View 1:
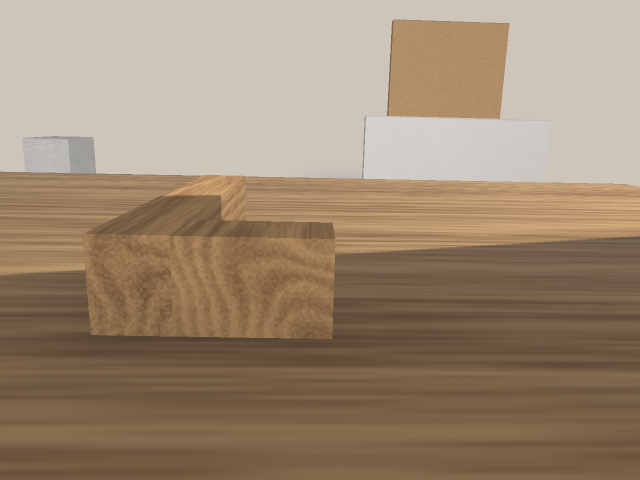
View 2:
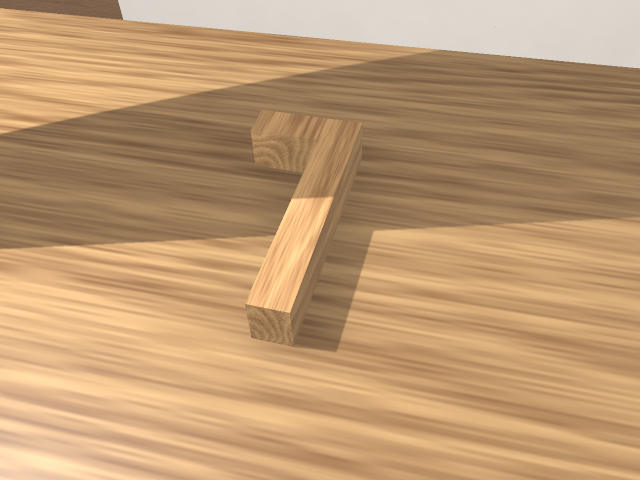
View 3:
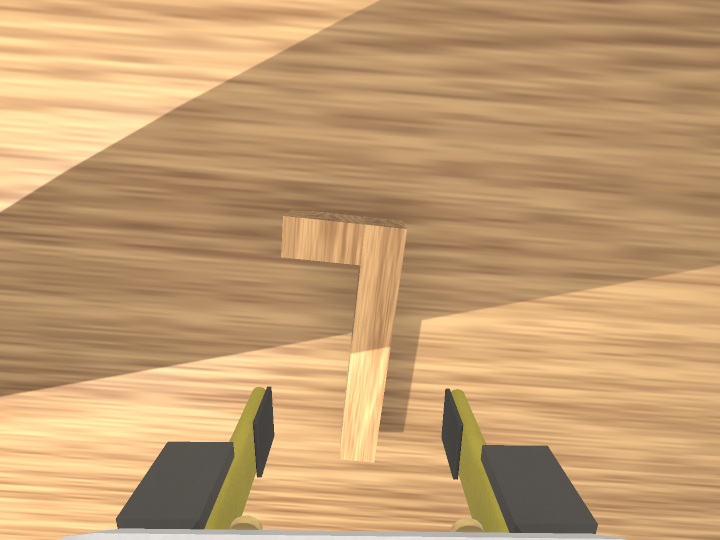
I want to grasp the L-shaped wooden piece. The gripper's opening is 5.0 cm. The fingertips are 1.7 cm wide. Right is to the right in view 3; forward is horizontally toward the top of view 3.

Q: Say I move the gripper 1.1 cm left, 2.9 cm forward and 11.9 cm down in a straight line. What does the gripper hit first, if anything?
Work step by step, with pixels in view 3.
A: Path of the gripper's tip: [358, 412] to [339, 236]
Height above the table: 13.6 cm to 1.7 cm
After 11.1 cm, a finger hits the L-shaped wooden piece at [293, 229].
Answer: The L-shaped wooden piece
